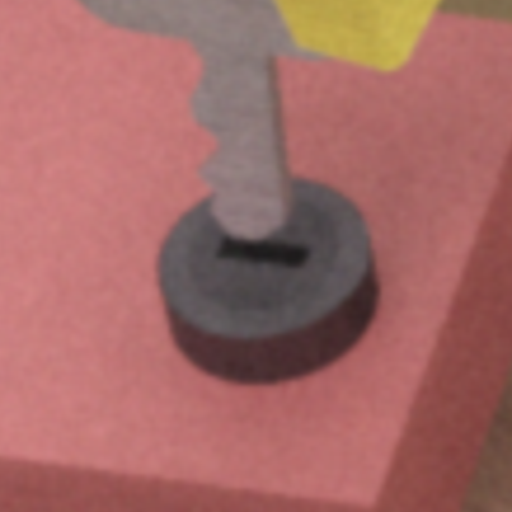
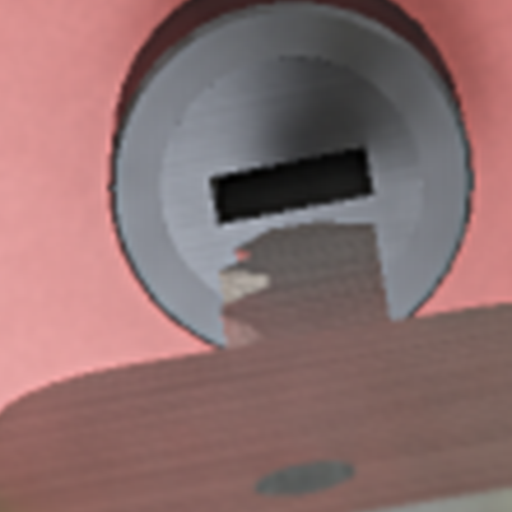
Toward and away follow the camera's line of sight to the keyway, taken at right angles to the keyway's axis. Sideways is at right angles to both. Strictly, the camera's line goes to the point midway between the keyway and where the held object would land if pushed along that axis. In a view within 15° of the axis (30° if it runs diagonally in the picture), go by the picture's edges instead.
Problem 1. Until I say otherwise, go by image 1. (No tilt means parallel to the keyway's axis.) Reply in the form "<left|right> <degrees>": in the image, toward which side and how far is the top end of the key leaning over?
right 3.4
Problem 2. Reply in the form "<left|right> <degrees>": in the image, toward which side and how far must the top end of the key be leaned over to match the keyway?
left 3.4
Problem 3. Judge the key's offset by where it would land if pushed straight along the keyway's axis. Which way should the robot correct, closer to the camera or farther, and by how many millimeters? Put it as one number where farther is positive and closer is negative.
+1.4 mm
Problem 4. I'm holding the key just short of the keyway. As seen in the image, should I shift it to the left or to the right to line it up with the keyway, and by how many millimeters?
To the right, 0.8 mm
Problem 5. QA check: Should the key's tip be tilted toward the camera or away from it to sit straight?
The tip should be tilted 5.5° away from the camera.
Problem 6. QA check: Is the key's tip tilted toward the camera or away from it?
The tip is tilted 5.5° toward the camera.
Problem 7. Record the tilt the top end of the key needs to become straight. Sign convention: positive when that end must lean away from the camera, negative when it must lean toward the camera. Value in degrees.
-5.5°
